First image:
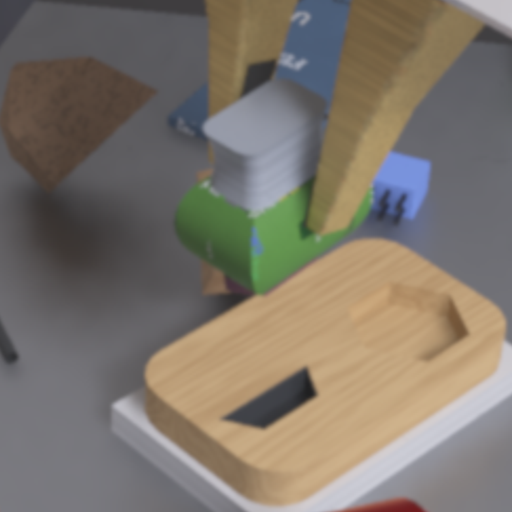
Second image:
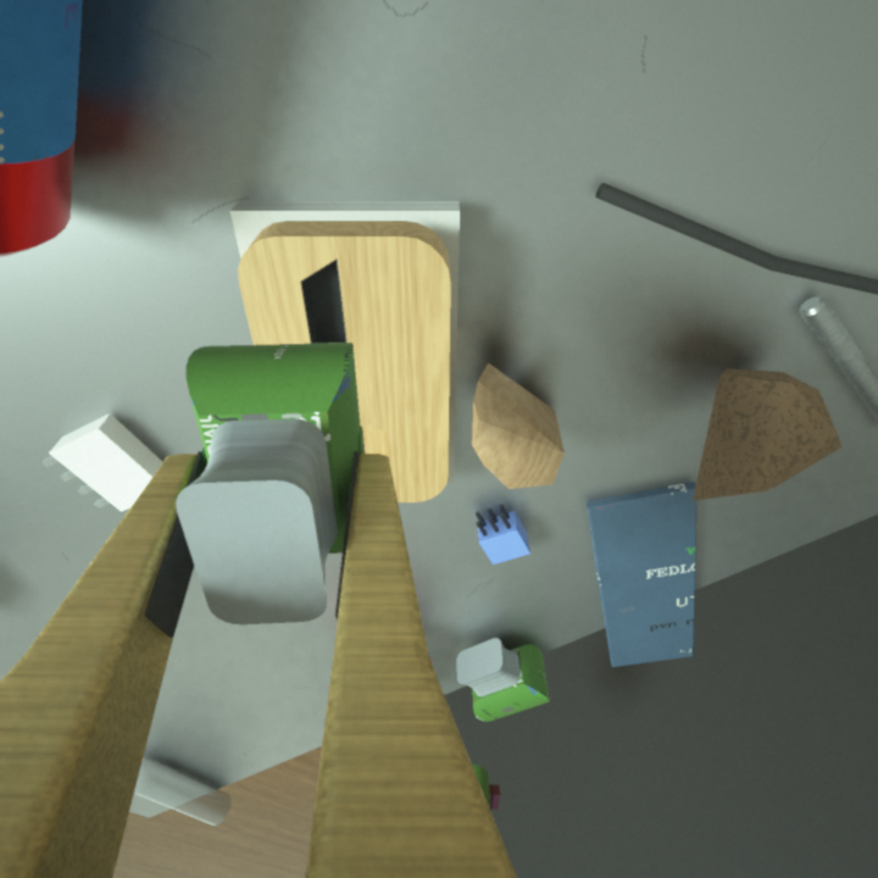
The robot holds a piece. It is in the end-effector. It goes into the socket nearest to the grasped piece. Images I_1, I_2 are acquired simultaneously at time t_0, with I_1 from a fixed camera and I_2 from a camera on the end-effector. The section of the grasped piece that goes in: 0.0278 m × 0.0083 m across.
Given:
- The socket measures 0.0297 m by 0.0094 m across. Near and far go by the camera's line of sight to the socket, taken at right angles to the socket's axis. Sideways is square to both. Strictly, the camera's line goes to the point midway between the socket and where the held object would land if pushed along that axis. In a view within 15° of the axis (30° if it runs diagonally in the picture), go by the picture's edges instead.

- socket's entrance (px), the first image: (277, 402)
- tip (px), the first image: (279, 271)
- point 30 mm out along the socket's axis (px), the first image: (284, 310)
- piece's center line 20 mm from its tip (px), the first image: (273, 206)
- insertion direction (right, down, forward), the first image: [-0.05, 0.79, 0.61]
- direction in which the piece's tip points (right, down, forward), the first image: [0.07, 0.76, 0.64]
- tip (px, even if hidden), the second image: (305, 402)
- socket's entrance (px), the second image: (324, 315)
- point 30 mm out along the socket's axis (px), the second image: (303, 375)
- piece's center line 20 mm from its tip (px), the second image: (289, 454)
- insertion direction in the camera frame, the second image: [0.00, -0.63, 0.78]
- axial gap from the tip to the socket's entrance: 40.6 mm
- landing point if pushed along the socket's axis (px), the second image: (333, 315)
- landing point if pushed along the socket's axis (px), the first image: (270, 397)

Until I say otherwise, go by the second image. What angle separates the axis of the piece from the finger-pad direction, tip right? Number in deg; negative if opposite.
-3

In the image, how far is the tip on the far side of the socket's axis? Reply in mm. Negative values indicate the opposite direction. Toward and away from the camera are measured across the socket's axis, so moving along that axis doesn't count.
-1.0

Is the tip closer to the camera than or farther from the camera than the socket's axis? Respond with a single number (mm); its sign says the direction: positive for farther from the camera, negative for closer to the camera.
-1.0

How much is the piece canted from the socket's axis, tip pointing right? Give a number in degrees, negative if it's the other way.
0

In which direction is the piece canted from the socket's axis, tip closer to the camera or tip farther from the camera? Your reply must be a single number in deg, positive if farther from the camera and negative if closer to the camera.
8

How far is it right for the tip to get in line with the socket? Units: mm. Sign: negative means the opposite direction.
-2.2

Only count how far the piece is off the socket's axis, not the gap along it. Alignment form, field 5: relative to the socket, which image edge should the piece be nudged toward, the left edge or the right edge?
Left edge

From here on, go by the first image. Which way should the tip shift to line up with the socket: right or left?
right

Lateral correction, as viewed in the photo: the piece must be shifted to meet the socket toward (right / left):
Right
